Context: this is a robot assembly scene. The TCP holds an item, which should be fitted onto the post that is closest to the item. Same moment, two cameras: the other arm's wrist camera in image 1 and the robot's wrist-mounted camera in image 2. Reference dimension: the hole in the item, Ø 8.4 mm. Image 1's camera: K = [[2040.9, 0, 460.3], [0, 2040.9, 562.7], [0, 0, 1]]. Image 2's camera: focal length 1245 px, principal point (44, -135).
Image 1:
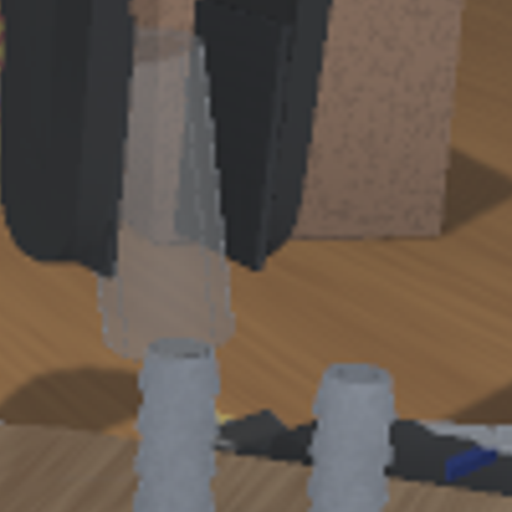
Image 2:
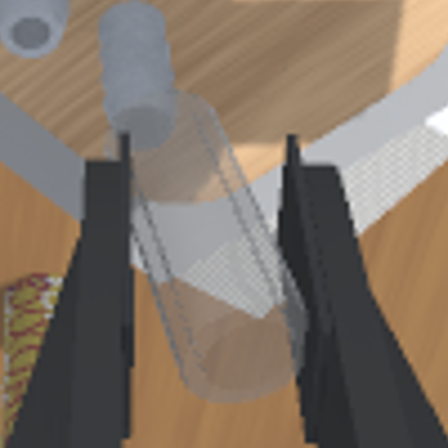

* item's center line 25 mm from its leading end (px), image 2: (239, 330)
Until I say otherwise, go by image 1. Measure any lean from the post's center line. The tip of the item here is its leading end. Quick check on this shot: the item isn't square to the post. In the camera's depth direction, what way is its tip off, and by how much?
Away from the camera, 5.6°
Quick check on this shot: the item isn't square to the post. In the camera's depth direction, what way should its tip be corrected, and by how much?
Toward the camera, 5.6°
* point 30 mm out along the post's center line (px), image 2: (172, 375)
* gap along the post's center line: 1 mm
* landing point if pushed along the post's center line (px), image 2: (159, 125)
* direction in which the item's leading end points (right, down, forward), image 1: [0.04, 0.87, 0.50]
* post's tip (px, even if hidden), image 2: (143, 128)
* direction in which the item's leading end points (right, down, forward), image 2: [-0.19, -0.49, 0.85]
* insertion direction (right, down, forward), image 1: [-0.10, 0.91, 0.39]
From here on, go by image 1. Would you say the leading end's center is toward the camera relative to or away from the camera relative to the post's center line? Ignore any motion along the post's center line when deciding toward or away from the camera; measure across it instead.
toward
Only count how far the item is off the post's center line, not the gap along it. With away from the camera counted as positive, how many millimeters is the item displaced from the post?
-1 mm
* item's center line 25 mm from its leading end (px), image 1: (137, 76)
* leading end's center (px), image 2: (160, 134)
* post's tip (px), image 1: (181, 347)
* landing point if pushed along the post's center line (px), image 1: (169, 350)
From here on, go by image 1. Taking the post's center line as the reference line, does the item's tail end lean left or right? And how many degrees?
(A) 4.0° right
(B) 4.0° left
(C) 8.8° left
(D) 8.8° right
C
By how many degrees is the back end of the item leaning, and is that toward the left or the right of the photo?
8.8°, toward the left.
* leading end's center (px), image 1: (169, 336)
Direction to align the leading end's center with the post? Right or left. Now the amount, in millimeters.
right, 1 mm
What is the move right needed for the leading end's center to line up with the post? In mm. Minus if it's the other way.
1
